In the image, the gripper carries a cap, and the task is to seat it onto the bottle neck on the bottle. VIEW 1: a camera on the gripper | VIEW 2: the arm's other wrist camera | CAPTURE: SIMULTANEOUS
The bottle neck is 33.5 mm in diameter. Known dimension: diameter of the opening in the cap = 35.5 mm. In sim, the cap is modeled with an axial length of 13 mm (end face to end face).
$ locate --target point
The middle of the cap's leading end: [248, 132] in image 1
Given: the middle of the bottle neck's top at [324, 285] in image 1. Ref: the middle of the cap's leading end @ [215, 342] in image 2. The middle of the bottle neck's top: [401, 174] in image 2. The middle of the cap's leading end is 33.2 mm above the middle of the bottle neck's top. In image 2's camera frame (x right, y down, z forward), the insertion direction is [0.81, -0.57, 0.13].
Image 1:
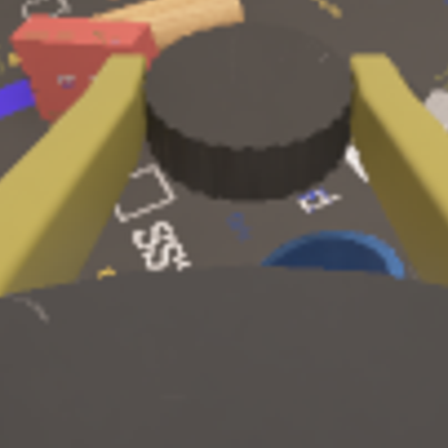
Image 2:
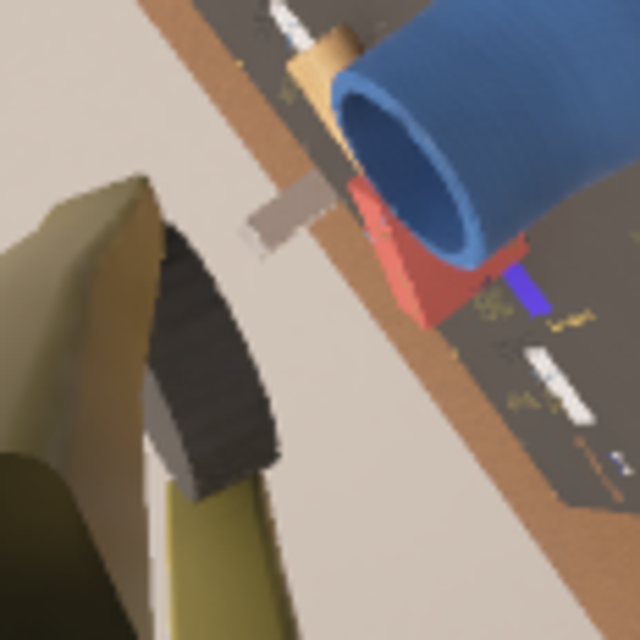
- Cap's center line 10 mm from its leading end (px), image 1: [248, 93]
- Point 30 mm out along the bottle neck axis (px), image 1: [299, 182]
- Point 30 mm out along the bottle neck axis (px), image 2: [229, 301]
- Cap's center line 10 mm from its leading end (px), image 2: [154, 371]
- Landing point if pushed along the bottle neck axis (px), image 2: [391, 213]
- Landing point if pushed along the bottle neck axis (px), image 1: [279, 246]
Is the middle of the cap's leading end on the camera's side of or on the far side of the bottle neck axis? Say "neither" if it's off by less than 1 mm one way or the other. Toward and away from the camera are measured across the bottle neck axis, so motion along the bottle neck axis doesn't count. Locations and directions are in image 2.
Far side
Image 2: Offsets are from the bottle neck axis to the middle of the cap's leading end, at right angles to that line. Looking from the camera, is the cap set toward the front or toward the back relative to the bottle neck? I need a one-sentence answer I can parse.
It is set toward the back.
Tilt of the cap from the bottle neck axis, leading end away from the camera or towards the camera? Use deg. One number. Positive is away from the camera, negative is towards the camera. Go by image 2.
5
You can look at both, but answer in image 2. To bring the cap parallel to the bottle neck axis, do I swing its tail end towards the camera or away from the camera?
Away
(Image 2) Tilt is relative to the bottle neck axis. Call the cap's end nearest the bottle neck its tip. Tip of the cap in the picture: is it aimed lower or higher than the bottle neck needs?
lower
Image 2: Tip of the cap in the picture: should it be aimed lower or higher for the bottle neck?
higher
